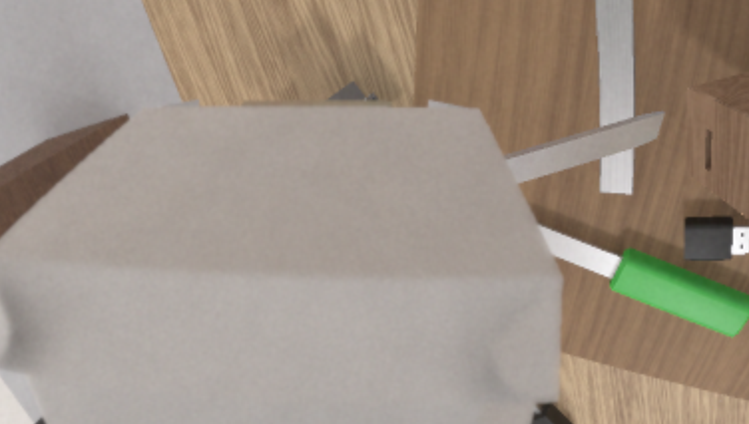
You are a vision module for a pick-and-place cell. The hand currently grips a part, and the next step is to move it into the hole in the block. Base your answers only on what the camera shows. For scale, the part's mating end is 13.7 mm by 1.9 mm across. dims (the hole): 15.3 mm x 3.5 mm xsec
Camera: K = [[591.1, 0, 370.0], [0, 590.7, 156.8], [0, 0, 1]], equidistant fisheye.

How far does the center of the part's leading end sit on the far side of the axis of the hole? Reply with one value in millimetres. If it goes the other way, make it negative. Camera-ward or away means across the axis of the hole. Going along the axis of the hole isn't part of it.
-8
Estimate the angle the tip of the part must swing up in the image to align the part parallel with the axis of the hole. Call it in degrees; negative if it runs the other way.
-1
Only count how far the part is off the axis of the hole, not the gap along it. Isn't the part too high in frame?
Yes
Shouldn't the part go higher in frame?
No
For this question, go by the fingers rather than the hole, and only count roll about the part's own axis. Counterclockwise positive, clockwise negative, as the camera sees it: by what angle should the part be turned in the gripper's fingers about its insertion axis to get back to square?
27°
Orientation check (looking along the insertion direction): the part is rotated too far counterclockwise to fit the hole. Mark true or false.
False
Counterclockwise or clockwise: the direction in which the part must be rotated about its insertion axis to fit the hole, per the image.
counterclockwise
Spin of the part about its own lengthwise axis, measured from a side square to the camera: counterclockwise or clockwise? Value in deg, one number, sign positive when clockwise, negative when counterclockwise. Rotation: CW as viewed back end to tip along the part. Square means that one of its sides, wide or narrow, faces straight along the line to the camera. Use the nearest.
-35
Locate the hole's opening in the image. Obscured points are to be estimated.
(708, 150)
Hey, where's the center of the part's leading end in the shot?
(660, 124)
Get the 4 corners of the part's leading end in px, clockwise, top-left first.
(663, 110), (664, 112), (656, 138), (655, 136)
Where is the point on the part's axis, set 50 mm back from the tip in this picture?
(519, 167)
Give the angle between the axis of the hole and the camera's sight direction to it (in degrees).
56°
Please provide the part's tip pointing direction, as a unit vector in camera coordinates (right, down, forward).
[0.96, -0.27, 0.02]
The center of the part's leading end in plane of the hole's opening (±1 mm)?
no
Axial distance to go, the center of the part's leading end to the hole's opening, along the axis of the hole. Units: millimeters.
21 mm
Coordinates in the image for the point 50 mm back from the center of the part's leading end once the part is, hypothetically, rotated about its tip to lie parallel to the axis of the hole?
(519, 162)
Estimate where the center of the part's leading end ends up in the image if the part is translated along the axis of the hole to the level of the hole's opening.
(710, 110)
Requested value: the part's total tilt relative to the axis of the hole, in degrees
2°
